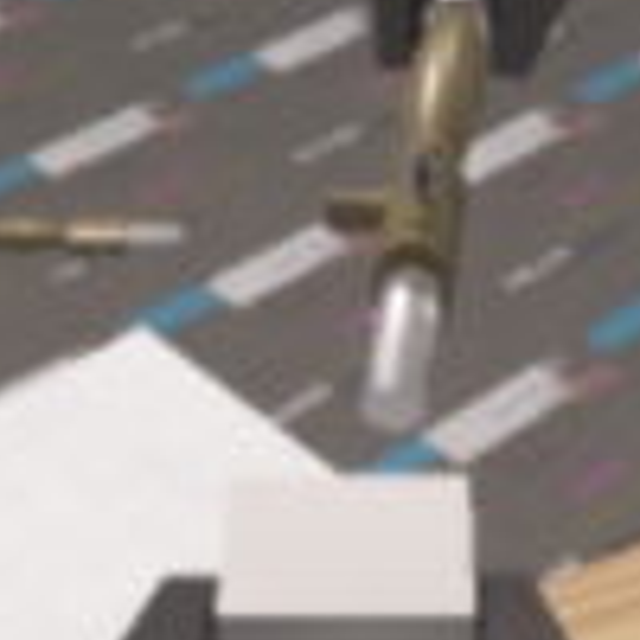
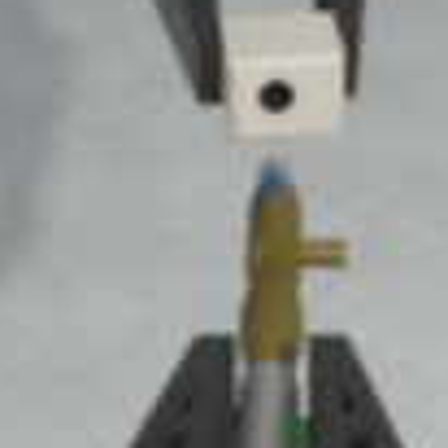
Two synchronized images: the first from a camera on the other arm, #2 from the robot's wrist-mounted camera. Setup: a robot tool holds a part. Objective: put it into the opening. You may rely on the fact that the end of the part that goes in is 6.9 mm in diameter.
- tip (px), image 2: (276, 172)
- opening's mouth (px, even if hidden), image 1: (370, 527)
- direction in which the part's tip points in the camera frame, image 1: [-0.12, 0.77, -0.62]
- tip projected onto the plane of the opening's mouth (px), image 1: (394, 551)
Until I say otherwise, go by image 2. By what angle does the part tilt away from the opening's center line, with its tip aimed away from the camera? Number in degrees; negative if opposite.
9
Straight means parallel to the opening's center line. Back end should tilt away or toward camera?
away
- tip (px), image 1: (393, 409)
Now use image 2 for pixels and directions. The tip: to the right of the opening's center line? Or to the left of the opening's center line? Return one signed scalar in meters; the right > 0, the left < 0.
-0.0028
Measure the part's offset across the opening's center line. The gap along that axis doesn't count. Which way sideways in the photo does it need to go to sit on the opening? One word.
right
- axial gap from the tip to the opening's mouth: 0.0210 m
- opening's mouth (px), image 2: (276, 96)
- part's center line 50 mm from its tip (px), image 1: (442, 104)
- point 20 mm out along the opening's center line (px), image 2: (288, 153)
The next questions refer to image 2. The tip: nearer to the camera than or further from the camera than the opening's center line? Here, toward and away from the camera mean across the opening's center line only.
further
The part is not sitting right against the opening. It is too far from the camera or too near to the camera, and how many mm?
Too far from the camera, by 2.7 mm.
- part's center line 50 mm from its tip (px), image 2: (271, 321)
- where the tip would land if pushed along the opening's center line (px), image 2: (264, 112)
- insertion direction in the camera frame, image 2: [-0.10, -0.61, 0.78]
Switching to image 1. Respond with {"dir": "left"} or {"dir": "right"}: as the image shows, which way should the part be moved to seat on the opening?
{"dir": "left"}
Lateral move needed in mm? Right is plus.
-2.3 mm
